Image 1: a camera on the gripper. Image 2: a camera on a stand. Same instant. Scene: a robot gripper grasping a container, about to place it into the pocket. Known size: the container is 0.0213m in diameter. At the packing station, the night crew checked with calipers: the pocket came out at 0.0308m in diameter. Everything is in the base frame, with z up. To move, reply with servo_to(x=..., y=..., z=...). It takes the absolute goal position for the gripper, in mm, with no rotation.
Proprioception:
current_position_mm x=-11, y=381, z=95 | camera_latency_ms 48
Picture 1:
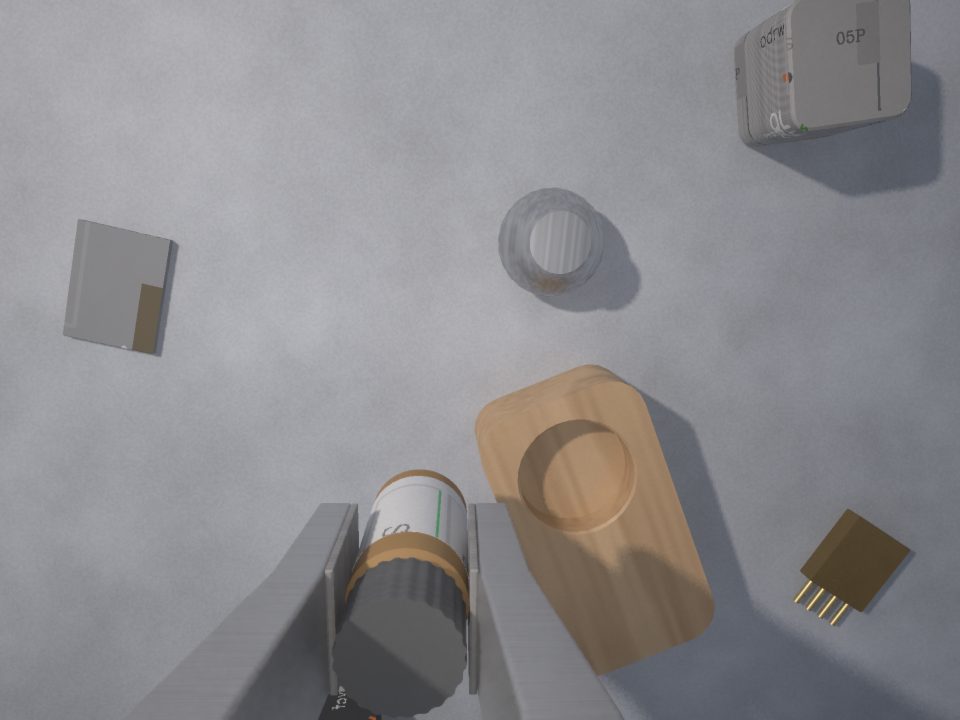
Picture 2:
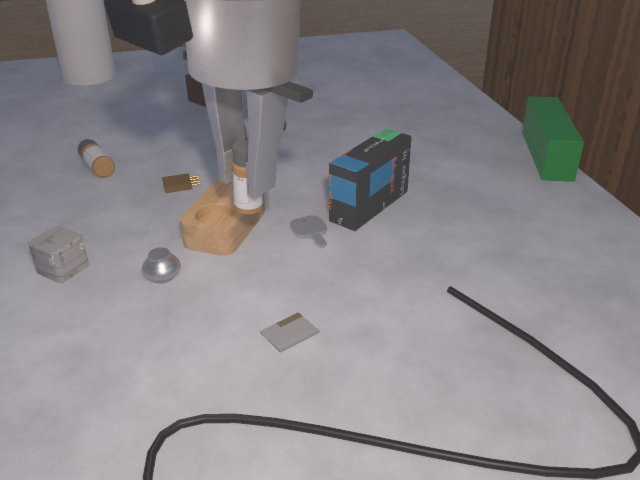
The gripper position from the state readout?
x=-11, y=381, z=95
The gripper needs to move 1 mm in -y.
servo_to(x=-11, y=380, z=95)
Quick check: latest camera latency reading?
48 ms
